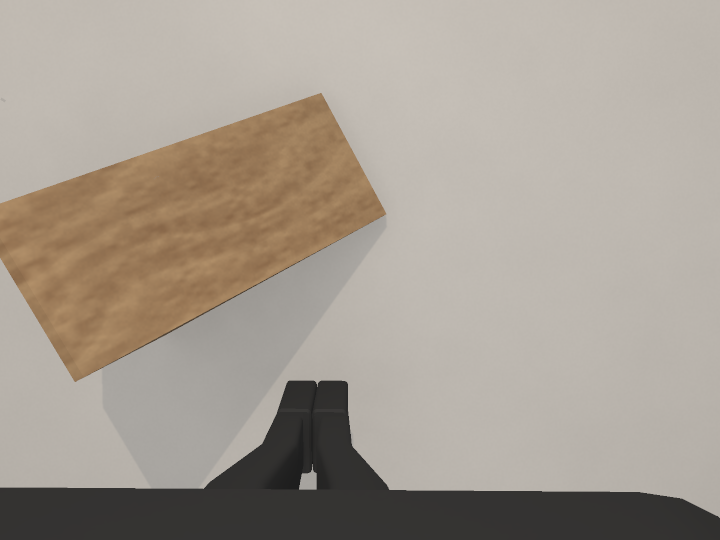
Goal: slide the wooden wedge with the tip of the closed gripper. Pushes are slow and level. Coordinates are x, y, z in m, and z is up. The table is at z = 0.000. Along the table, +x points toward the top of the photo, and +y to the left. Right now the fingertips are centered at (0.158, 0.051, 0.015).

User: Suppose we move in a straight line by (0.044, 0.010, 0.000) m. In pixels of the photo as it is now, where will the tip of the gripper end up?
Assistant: (277, 235)

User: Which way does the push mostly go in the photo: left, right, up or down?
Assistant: up

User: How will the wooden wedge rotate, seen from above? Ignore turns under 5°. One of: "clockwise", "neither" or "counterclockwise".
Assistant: counterclockwise

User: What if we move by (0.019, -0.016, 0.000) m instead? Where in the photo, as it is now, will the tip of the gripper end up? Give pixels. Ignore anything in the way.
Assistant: (380, 334)

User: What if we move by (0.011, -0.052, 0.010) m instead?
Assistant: (535, 378)

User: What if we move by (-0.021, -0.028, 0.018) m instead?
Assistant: (438, 532)
